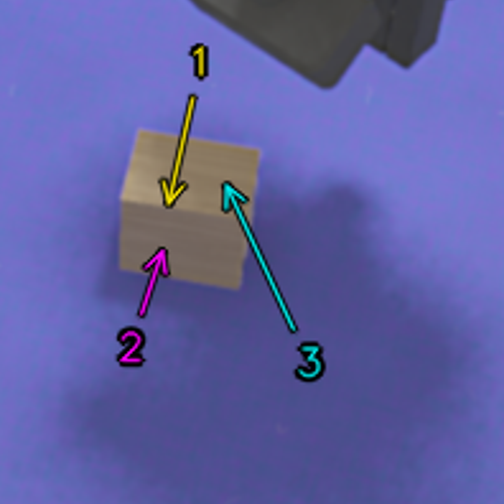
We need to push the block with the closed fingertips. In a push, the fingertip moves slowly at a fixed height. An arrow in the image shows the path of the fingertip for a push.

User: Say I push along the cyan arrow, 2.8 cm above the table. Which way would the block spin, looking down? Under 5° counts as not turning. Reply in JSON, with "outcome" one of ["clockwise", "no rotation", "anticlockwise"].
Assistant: {"outcome": "anticlockwise"}
